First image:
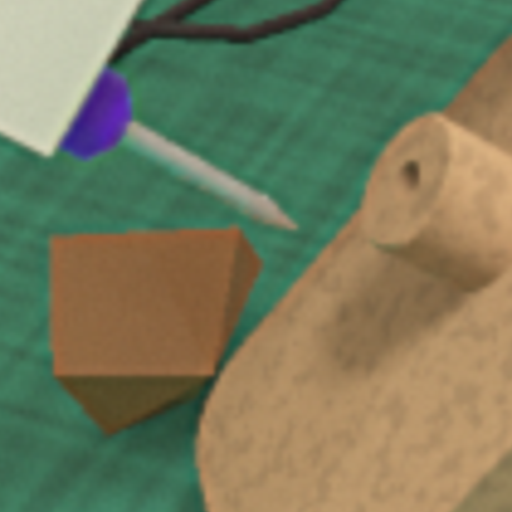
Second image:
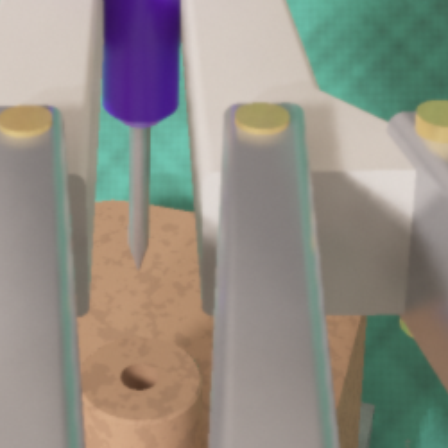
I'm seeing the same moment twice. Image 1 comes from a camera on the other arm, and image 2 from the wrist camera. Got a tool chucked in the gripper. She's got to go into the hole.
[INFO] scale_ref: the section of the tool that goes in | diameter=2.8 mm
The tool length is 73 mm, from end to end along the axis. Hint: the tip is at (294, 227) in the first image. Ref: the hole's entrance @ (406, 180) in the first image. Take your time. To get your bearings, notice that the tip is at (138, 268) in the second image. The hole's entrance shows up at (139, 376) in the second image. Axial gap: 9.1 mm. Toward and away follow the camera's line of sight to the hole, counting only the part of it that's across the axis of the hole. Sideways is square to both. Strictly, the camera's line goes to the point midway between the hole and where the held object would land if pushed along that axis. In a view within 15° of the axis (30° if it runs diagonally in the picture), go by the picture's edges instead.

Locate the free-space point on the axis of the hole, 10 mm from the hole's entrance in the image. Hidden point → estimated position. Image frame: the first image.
(336, 142)
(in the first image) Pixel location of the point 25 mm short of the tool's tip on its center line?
(109, 122)
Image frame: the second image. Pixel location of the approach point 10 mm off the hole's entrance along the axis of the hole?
(138, 313)
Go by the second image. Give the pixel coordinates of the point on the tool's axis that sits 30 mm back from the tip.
(140, 75)
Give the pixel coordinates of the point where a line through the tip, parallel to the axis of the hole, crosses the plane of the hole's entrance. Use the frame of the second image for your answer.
(139, 323)
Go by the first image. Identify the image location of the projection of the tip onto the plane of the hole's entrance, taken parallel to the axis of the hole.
(358, 260)
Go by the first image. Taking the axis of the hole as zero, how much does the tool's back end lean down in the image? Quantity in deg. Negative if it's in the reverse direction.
-2
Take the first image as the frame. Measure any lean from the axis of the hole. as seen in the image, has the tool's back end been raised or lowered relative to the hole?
it's been raised.
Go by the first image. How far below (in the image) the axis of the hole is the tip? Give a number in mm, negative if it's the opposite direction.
+10.4
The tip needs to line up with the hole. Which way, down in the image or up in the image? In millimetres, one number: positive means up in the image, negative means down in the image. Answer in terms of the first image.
+10.4
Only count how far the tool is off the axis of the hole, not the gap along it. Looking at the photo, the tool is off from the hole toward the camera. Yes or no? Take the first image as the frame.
No
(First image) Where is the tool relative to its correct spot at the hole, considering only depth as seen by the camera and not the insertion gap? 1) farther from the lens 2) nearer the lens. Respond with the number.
1
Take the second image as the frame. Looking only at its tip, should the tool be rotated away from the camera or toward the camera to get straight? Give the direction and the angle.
Toward the camera, 2°
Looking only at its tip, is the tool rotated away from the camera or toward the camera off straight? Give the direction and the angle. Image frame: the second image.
Away from the camera, 2°
